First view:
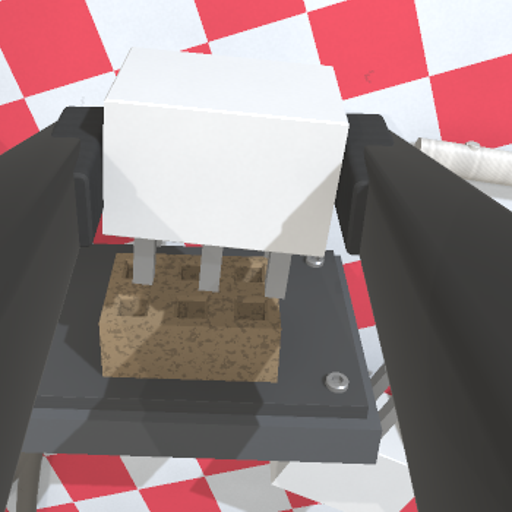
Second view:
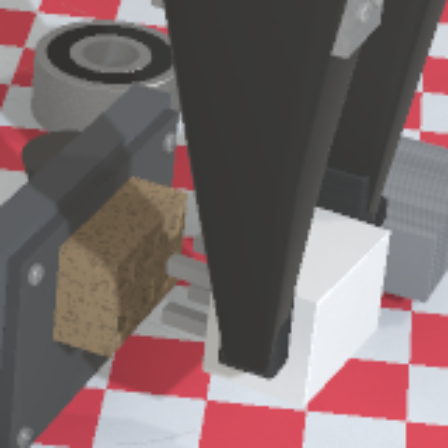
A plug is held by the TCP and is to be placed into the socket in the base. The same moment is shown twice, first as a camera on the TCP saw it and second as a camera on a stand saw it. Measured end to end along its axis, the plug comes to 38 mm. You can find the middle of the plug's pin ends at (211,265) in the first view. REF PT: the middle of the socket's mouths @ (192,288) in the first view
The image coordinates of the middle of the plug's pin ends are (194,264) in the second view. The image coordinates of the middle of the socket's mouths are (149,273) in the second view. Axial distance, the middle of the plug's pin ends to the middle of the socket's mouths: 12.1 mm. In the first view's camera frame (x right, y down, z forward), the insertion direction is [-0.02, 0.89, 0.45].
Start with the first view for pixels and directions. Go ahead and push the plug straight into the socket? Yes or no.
No. Tilt the plug's tail end 4° to the left, pivoting on its leading end. Twist it 2° anticlockwise, as seen from its tail end. Shift the plug 3.6 mm to the left and 8.4 mm away from the viewer. Then guide it straight in.

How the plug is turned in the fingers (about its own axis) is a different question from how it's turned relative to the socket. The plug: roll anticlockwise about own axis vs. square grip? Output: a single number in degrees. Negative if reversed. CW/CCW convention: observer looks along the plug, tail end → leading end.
-2

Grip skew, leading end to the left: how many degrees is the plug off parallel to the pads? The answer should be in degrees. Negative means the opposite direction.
+4
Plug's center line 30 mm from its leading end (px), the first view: (225,123)
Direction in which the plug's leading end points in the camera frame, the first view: [-0.08, 0.89, 0.46]
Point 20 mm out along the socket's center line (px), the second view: (231,298)
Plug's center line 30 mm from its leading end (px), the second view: (316,306)
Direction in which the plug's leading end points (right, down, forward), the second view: [-0.91, -0.24, 0.33]
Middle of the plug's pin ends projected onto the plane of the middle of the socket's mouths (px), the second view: (144,249)
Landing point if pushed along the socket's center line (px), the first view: (210,314)
